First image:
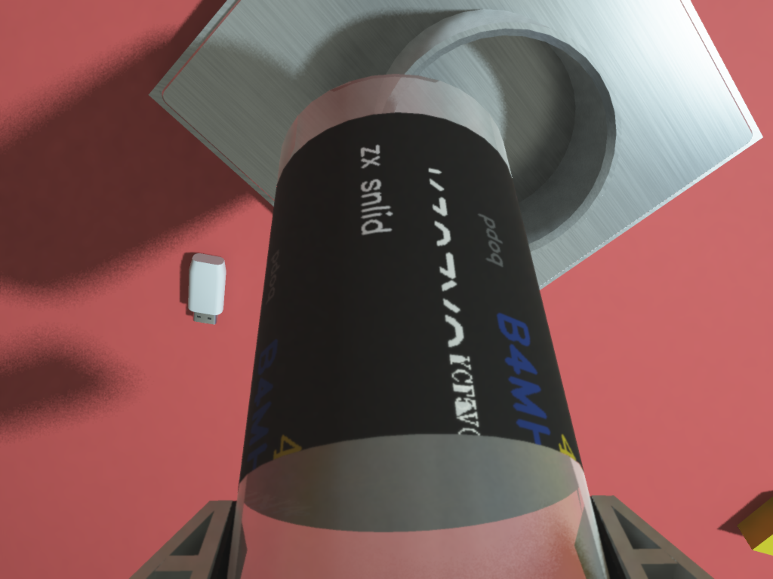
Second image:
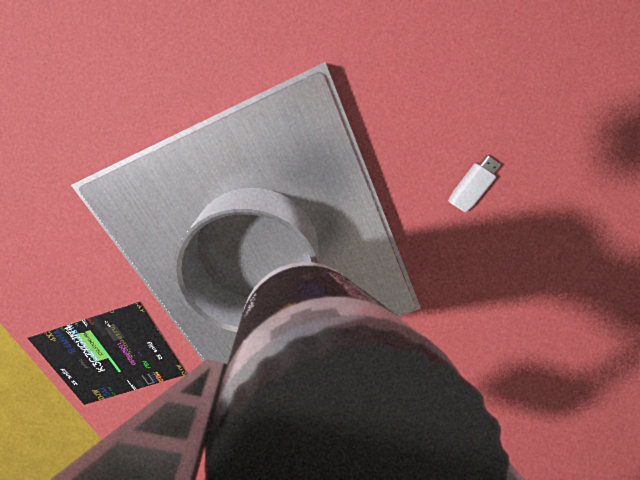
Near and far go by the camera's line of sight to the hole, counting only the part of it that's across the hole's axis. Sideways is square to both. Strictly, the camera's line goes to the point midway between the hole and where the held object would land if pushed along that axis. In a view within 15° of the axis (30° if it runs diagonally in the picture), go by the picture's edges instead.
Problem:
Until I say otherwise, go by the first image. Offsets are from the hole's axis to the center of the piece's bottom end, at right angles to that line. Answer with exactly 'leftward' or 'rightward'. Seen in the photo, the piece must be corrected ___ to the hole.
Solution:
rightward

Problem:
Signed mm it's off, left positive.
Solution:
29 mm

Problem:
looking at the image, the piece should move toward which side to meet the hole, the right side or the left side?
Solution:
the right side

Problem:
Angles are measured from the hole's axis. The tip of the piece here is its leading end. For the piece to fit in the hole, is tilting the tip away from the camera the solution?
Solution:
Yes

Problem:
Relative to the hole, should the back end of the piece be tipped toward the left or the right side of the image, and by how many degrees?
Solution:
Toward the right side, 6.6 degrees

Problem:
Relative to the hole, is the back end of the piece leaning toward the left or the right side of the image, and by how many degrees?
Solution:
Toward the left side, 6.6 degrees

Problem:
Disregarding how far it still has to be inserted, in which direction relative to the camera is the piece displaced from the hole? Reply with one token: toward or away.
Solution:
toward
